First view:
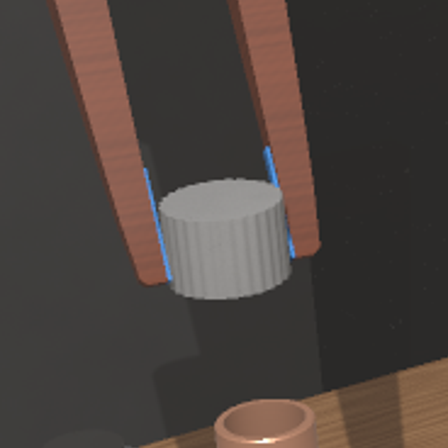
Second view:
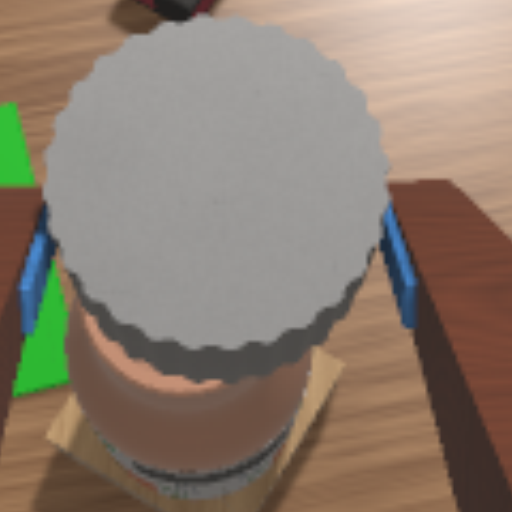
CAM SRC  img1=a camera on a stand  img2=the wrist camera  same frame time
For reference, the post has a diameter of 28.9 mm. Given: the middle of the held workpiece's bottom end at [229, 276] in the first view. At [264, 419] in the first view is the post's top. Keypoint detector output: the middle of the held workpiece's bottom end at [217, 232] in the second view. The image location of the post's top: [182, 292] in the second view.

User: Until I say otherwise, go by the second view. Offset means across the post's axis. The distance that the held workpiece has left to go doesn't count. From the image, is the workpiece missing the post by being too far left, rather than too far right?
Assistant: No
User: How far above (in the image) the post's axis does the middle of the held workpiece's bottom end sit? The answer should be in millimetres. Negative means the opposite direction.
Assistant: -2.2
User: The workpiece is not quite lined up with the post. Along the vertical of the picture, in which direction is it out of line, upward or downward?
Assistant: Downward
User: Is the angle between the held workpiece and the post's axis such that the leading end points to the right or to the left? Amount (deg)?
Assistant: 0 deg
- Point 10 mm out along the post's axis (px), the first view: [261, 387]
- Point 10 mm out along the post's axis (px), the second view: [180, 277]
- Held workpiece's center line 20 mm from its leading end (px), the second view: [216, 184]
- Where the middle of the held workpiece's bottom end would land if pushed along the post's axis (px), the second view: [218, 308]
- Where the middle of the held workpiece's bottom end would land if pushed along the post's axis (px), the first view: [245, 419]
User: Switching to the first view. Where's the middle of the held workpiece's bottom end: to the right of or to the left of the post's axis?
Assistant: Left
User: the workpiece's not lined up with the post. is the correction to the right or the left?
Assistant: to the right
